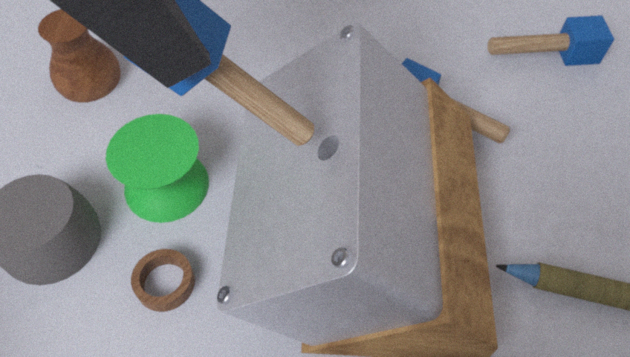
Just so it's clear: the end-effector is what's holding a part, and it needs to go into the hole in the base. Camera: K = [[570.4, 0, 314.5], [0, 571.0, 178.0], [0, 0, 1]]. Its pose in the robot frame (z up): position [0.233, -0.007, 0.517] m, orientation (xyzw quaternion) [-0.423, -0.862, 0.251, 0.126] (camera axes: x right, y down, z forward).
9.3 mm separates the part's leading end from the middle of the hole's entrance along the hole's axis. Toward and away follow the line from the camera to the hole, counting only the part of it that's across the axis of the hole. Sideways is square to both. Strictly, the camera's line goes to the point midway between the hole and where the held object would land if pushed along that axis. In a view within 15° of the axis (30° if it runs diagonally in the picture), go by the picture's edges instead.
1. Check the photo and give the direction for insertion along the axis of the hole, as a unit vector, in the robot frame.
[-0.38, 0.55, -0.74]
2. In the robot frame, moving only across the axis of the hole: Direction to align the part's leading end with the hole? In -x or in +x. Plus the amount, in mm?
0.5 mm -x
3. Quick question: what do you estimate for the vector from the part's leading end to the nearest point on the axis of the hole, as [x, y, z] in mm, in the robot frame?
[-0.5, 0.8, 0.8]
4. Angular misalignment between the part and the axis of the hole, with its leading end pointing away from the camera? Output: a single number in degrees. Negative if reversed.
-6
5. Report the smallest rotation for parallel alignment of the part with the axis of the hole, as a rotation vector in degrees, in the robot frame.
[-5, 1, 4]
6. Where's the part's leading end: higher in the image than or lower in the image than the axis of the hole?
Lower
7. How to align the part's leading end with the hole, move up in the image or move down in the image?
Up
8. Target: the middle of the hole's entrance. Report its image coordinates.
(328, 147)
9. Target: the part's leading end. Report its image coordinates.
(307, 136)
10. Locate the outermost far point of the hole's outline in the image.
(321, 143)
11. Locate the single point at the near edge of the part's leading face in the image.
(311, 138)
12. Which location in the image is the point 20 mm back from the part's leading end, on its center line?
(261, 102)
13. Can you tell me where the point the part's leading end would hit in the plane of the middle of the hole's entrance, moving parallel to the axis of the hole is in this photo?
(325, 148)
